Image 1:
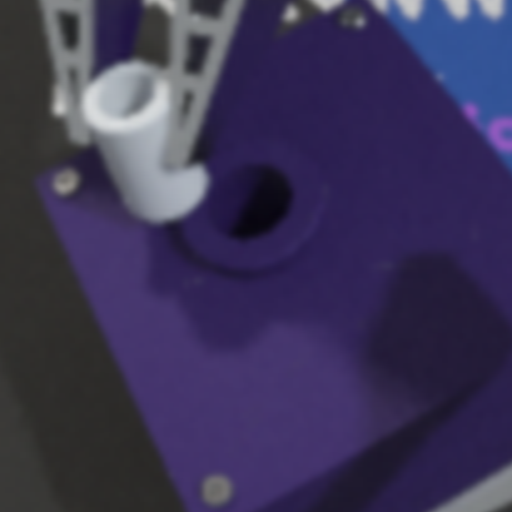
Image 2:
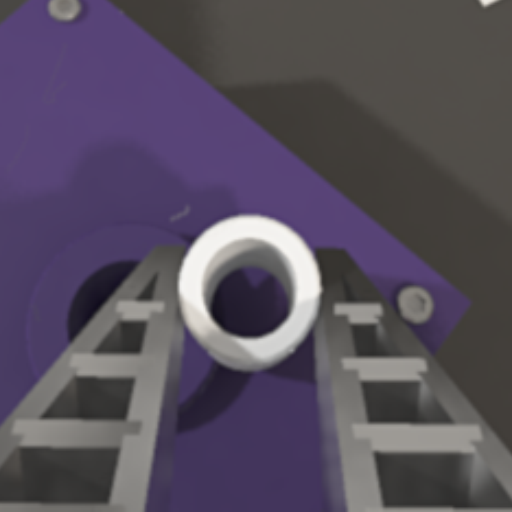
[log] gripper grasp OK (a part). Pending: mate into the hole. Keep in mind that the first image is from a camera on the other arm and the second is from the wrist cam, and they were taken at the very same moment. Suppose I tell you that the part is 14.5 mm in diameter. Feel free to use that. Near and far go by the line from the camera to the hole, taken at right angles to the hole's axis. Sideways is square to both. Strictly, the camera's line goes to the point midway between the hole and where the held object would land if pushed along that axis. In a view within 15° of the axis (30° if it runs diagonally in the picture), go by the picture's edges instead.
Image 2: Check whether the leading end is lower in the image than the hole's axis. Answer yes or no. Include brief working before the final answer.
Leading end at (249, 307), hole at (126, 319)
Gap along the axis ≈ 1.1 mm
Pushed straight in, it lands at (249, 309)
Its miss has a component of 10.8 px toward the top of the picture
Scale that way ≈ 8.32 px/mm
Offset = 10.8 / 8.32 = 1.3 mm
Final answer: No
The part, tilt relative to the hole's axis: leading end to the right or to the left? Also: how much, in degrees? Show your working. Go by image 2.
Leading end at (249, 307)
20 mm back along its center line: (249, 290)
If it were straight, that would be at (255, 266)
The difference has a component of 5.4 px to the left
At about 9.42 px/mm, that's 5.4 / 9.42 = 0.6 mm
Its back end leans asin(0.6 / 20) = 2° that way, so its leading end points to the right
Final answer: Right, 2°
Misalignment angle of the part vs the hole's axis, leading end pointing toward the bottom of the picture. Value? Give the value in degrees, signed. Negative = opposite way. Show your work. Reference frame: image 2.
Leading end at (249, 307)
20 mm back along its center line: (249, 290)
If it were straight, that would be at (255, 266)
The difference has a component of 23.9 px toward the bottom of the picture
At about 9.66 px/mm, that's 23.9 / 9.66 = 2.5 mm
Its back end leans asin(2.5 / 20) = 7° that way, so its leading end points toward the top of the picture
Final answer: -7
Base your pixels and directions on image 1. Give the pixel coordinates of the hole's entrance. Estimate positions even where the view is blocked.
(249, 200)
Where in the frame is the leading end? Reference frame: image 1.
(164, 186)
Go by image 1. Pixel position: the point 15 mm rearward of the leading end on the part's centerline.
(141, 129)
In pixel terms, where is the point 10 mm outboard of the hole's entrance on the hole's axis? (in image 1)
(232, 169)
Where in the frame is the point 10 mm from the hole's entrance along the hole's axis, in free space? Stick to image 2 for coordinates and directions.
(118, 301)
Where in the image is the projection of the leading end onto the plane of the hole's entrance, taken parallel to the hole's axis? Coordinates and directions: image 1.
(166, 189)
